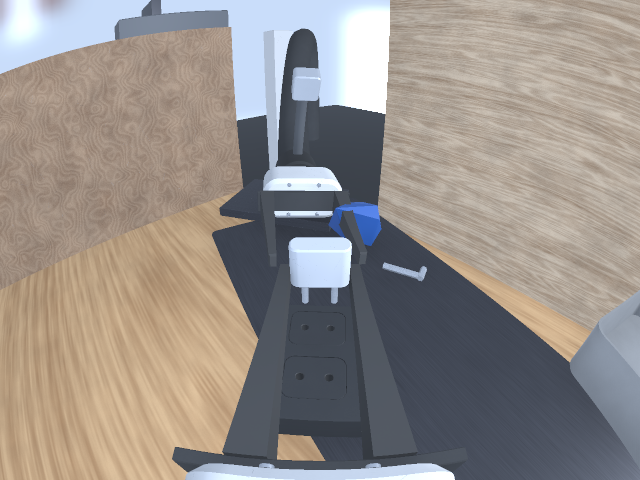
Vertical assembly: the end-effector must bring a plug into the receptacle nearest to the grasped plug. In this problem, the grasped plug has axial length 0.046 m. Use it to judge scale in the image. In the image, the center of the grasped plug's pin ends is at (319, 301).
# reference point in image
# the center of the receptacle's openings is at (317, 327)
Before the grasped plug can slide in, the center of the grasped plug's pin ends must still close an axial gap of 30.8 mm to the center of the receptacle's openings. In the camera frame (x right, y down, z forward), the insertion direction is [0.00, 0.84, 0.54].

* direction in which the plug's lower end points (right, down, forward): [-0.01, 0.84, 0.54]
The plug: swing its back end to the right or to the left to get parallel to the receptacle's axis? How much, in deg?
0°
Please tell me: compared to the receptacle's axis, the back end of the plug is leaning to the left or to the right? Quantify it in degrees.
0°
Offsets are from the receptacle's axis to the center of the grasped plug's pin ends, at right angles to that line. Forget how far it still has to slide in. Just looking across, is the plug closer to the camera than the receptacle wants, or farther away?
closer
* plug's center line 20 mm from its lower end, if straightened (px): (319, 278)
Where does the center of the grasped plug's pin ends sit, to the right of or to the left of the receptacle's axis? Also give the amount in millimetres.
1.4 mm right
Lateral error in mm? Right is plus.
1.4 mm
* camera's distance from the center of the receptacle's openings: 23.5 cm
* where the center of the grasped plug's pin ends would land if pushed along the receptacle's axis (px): (319, 331)
